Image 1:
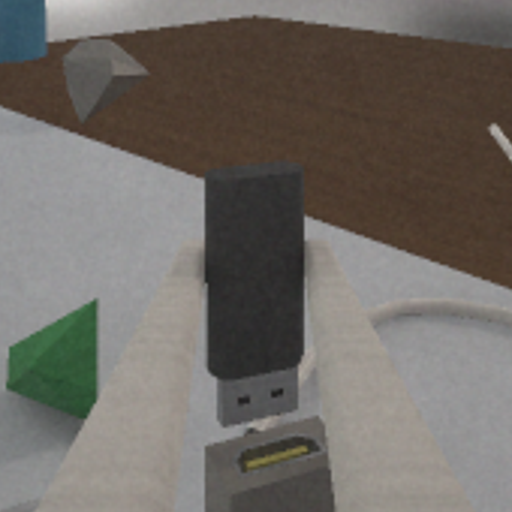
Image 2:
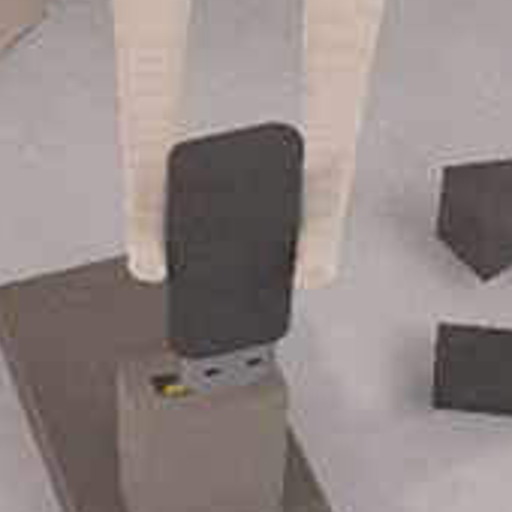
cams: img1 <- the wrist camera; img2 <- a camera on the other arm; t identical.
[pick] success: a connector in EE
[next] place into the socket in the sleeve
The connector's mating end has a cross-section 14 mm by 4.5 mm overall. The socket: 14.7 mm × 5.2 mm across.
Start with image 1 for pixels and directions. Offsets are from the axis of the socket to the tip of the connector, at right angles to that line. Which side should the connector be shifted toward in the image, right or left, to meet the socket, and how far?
Right, 4 mm
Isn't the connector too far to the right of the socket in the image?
No
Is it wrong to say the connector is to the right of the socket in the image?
Yes
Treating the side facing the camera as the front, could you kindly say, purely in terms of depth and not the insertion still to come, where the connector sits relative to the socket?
Behind it
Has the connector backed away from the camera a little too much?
Yes
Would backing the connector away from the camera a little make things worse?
Yes
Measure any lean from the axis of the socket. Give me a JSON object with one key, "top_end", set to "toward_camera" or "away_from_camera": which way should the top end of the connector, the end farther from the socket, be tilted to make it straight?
{"top_end": "toward_camera"}
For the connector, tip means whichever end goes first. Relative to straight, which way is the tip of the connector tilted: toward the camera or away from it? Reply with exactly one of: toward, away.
toward
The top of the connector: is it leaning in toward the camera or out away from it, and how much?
Out away from the camera, 3 degrees
